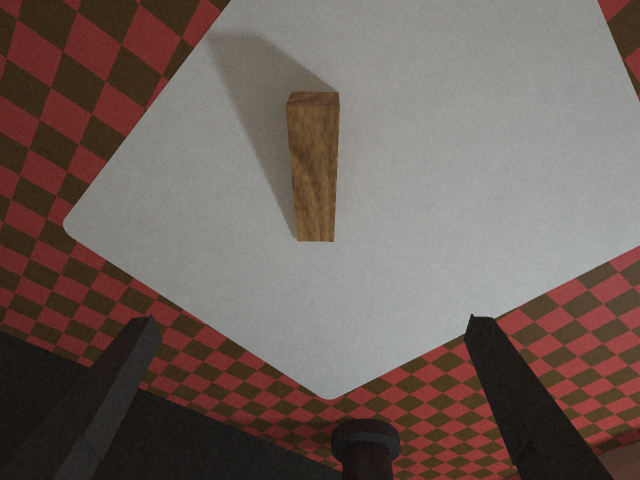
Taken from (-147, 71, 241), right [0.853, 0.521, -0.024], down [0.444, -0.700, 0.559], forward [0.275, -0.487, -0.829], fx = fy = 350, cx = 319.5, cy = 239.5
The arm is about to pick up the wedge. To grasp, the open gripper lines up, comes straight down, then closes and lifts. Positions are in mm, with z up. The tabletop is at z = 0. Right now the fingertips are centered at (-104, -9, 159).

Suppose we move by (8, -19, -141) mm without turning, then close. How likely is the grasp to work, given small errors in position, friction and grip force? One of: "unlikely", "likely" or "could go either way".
could go either way

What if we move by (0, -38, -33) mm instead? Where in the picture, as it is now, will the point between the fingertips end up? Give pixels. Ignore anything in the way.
(271, 321)

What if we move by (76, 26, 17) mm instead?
(550, 409)

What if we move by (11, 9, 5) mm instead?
(352, 333)

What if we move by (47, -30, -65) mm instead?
(359, 301)

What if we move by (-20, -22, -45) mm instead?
(253, 264)

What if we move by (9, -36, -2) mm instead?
(283, 383)

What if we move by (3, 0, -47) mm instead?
(320, 250)
